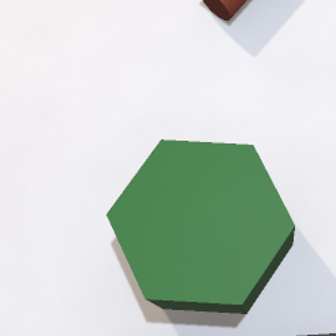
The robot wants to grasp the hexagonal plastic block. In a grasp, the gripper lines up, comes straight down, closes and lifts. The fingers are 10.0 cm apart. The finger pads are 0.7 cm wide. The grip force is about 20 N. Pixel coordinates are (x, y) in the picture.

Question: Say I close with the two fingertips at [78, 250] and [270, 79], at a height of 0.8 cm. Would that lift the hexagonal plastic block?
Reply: No
